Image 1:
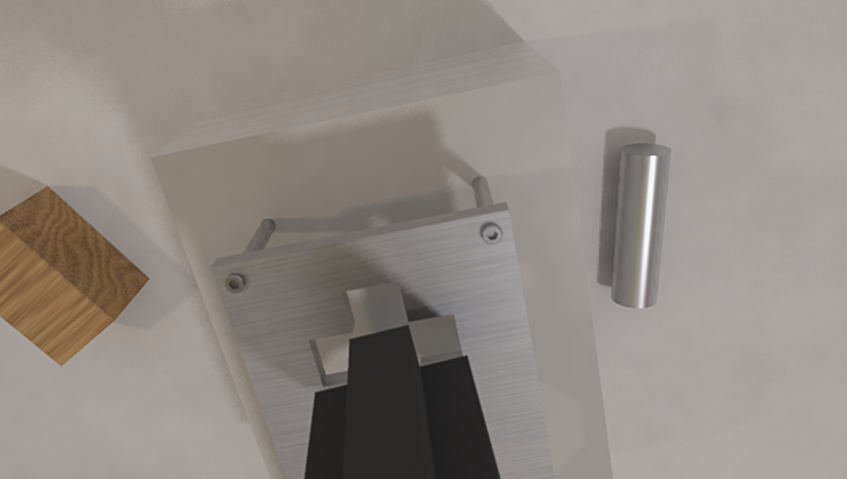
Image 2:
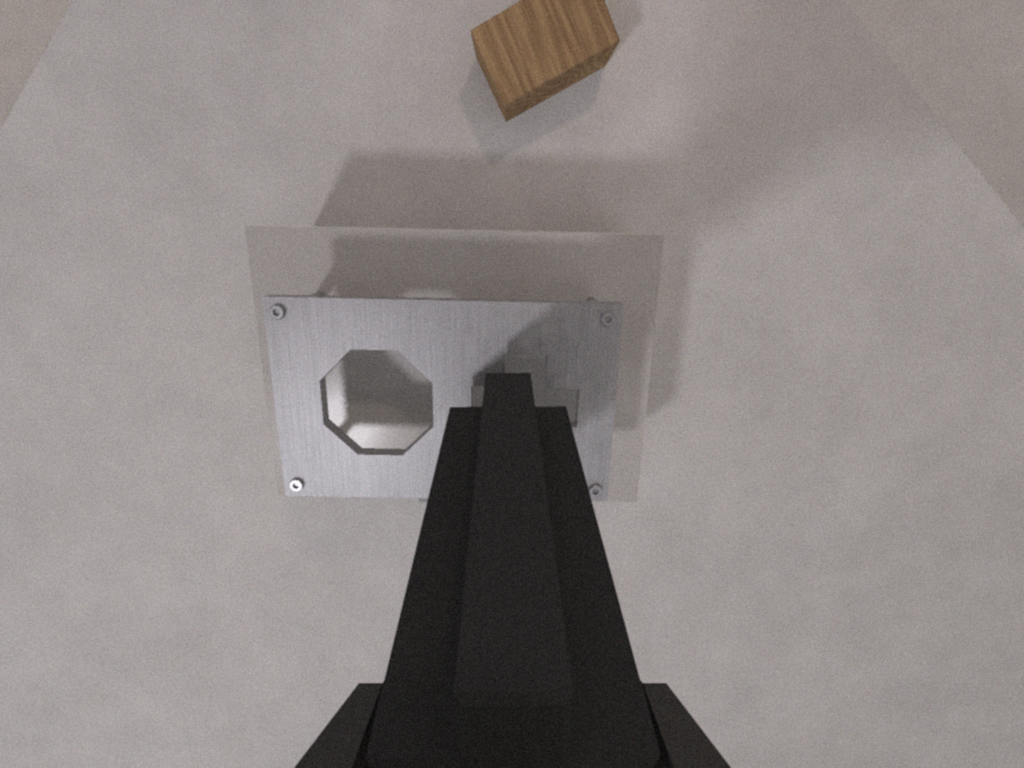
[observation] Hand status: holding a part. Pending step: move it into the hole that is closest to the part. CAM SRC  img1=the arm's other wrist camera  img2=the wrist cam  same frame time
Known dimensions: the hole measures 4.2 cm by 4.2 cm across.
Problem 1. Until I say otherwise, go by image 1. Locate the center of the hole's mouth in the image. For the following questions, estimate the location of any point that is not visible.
(386, 351)
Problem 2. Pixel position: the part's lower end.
(398, 395)
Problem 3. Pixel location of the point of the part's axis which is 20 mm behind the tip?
(401, 441)
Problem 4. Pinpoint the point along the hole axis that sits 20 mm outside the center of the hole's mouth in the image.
(383, 392)
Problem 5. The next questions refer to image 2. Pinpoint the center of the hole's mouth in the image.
(524, 407)
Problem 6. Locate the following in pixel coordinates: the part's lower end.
(508, 424)
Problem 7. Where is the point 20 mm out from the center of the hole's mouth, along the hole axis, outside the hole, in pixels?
(525, 426)
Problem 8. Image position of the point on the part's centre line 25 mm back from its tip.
(508, 459)
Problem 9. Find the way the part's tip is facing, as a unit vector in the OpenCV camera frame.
[-0.01, -0.36, 0.93]
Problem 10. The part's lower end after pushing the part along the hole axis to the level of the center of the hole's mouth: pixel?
(508, 412)
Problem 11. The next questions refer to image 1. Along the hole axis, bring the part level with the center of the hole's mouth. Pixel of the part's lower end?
(399, 368)
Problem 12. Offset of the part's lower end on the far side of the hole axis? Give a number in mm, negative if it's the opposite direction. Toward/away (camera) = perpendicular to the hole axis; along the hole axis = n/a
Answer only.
5.4
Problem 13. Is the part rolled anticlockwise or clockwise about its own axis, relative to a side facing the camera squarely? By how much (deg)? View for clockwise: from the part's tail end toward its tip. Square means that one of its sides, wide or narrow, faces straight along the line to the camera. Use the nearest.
Anticlockwise, 10°
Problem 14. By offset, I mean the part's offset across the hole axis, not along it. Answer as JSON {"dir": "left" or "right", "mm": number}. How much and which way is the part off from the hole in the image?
{"dir": "right", "mm": 4.0}
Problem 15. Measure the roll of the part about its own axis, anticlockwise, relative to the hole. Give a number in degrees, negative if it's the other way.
1
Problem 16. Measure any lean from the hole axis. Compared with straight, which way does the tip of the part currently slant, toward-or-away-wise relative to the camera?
Away from the camera
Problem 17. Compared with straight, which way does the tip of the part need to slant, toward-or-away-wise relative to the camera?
Toward the camera
